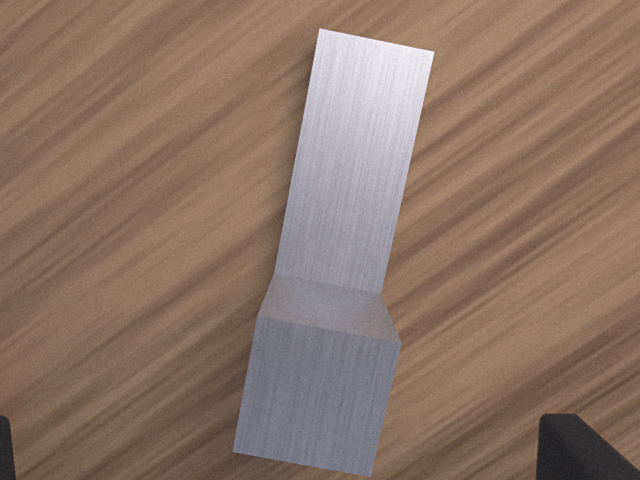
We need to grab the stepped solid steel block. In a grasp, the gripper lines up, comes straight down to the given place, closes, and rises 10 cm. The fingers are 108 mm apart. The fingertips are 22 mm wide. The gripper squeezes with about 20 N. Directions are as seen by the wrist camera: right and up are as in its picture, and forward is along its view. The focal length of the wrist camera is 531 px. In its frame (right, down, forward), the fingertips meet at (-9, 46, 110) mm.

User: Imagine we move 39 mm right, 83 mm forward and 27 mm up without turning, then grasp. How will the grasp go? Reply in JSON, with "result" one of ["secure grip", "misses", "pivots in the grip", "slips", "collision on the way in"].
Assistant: {"result": "secure grip"}

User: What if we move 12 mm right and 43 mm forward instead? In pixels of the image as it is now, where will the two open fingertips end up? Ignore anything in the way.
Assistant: (140, 401) and (515, 399)

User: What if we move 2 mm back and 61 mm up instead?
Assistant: (10, 167) and (539, 164)
